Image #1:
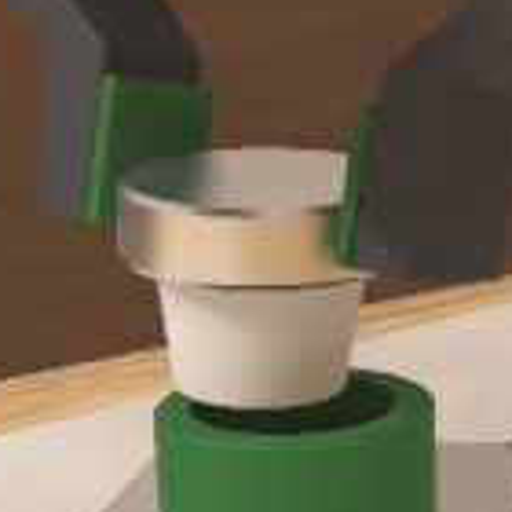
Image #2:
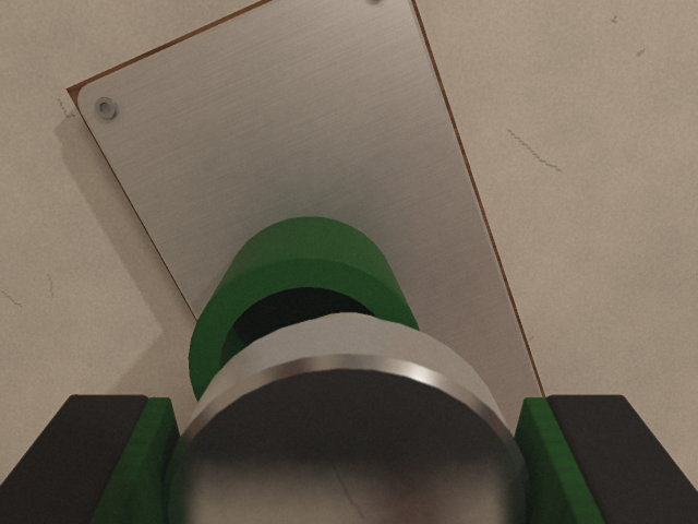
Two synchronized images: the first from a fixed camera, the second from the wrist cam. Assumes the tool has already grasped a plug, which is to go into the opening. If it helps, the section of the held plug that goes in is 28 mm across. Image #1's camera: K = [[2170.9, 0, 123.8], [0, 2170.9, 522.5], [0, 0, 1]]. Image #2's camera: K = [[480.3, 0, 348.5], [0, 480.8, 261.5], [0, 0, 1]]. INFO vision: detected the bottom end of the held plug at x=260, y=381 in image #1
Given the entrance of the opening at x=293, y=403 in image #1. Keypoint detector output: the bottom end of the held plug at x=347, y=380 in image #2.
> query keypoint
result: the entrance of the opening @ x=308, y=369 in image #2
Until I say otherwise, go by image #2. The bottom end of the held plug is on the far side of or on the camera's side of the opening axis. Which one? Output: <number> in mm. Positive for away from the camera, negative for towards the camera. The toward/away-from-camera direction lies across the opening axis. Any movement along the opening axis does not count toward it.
1

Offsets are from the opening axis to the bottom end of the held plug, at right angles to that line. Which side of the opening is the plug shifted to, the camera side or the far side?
The far side, 1 mm.

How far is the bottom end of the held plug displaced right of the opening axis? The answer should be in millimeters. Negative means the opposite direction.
6

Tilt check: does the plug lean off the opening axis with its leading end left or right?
right
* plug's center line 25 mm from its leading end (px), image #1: x=261, y=205
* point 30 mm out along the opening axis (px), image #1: x=284, y=187
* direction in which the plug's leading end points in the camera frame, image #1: [0.02, 0.93, 0.37]
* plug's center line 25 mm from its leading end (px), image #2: x=347, y=498
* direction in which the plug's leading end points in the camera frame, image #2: [0.00, -0.29, 0.96]
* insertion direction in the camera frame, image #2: [-0.06, -0.29, 0.96]
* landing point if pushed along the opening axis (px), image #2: x=346, y=374
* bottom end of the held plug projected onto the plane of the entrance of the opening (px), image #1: x=261, y=395

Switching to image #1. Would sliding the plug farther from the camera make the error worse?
Yes

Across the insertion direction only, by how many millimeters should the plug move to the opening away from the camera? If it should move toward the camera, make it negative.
-5 mm
